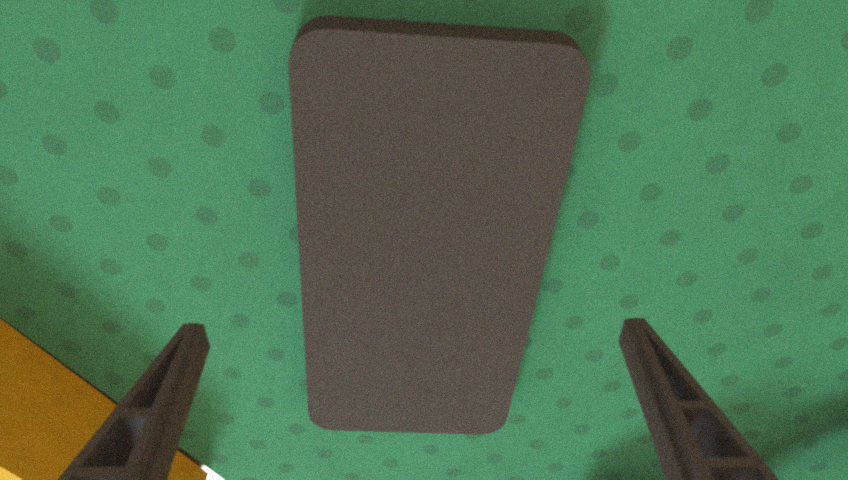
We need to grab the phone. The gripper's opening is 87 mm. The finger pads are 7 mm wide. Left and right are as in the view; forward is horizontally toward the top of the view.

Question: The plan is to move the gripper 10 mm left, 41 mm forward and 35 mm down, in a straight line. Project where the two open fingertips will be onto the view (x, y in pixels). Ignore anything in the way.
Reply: (162, 81) and (568, 79)

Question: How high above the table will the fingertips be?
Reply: 27 mm

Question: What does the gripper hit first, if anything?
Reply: Nothing

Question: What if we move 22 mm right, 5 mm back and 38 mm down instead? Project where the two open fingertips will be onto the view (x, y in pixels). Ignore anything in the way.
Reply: (332, 238) and (664, 235)

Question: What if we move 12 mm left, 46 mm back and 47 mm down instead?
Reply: (237, 327) and (516, 323)

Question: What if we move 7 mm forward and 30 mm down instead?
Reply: (232, 224) and (594, 220)

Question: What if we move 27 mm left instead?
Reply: (77, 336) and (493, 331)

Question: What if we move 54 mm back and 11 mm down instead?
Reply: (258, 443) and (573, 439)

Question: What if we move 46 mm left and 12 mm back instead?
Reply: (9, 376) and (404, 371)

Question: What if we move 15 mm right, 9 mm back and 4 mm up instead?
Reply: (279, 378) and (684, 372)
